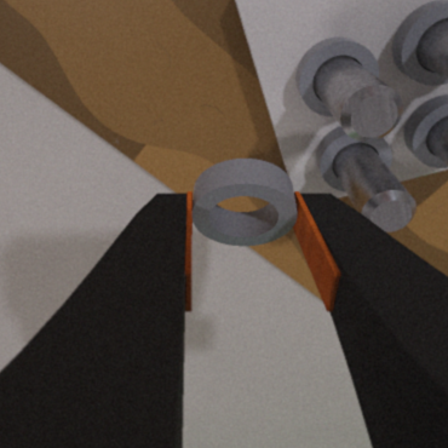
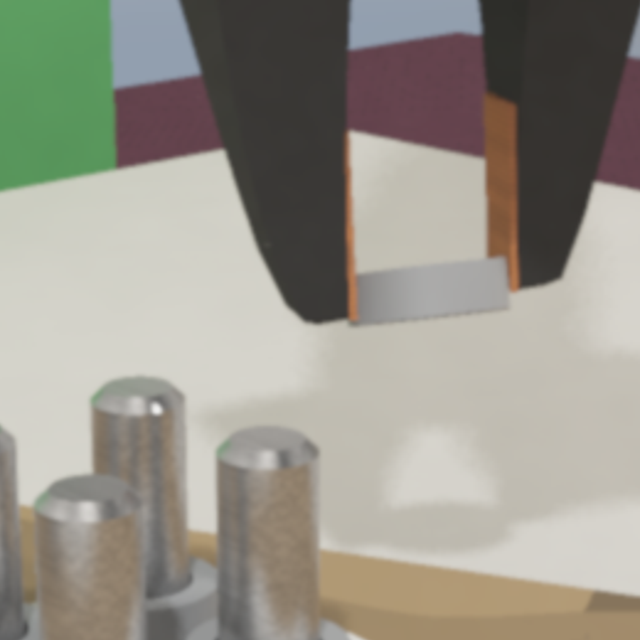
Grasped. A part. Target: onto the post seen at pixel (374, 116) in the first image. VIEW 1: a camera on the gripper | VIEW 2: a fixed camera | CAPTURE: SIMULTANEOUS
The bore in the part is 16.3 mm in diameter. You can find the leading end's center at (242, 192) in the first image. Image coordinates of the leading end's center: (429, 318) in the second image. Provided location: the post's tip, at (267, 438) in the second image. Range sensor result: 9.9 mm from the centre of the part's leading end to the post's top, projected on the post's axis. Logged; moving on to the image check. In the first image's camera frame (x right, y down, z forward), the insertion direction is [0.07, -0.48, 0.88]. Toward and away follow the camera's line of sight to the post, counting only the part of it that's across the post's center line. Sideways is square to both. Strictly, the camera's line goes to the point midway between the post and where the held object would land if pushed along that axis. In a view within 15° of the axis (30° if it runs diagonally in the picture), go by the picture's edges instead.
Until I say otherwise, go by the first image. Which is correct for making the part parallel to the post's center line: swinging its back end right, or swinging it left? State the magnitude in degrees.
right, 8 deg
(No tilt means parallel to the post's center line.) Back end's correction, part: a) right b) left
a
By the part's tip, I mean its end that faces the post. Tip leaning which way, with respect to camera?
Toward the camera.
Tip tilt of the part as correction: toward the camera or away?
As correction, the tip should be tilted 16° away from the camera.
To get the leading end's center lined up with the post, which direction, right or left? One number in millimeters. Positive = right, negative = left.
35.9
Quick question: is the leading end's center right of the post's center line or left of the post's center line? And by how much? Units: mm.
left, 35.9 mm
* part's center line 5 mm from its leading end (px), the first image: (243, 208)
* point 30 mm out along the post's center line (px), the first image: (433, 177)
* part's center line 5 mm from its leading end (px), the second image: (425, 286)
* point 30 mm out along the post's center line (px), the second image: (266, 235)
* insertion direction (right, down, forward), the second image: [0.04, 0.95, 0.32]
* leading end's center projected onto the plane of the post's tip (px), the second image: (428, 380)
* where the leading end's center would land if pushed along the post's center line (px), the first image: (240, 173)
